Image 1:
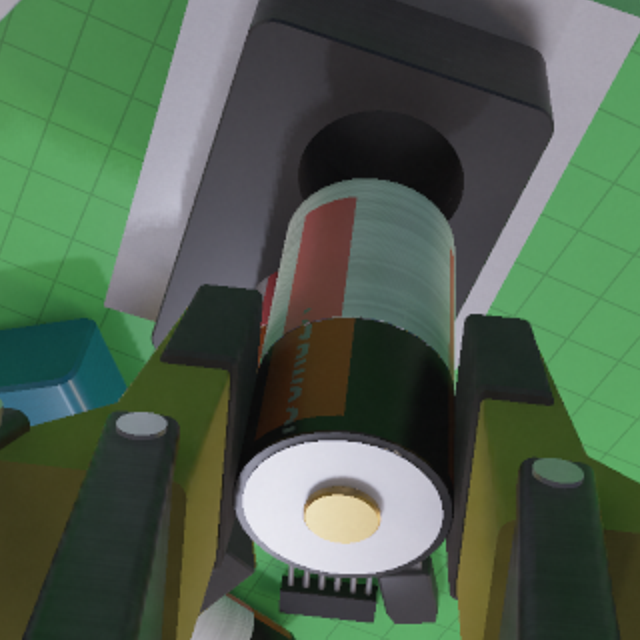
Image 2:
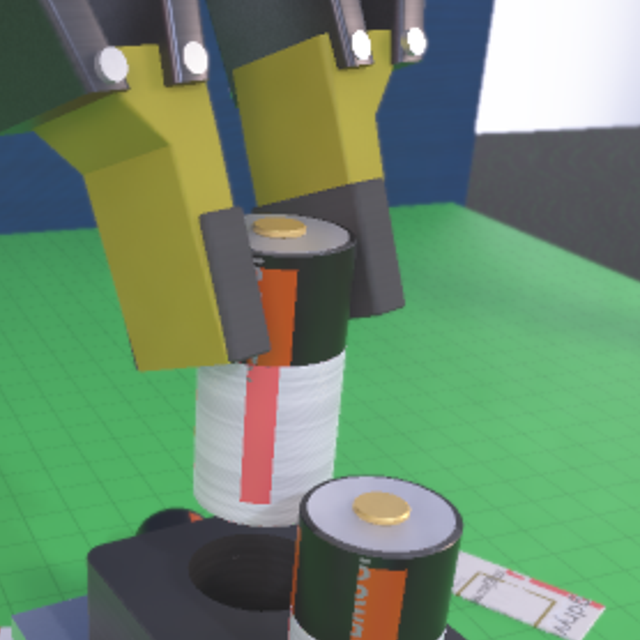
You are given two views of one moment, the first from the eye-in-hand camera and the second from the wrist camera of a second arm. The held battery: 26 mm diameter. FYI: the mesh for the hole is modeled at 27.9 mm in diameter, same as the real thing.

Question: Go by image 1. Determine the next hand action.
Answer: It's lined up and straight, so push it straight in.
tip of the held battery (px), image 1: [370, 246]
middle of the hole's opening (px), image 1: [380, 181]
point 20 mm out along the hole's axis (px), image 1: [373, 256]
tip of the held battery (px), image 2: [261, 493]
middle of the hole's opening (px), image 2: [258, 570]
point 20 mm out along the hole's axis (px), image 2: [264, 481]
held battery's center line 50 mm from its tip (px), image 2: [279, 231]
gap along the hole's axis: 17.8 mm
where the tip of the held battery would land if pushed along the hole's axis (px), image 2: [256, 571]
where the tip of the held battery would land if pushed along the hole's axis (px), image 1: [377, 181]
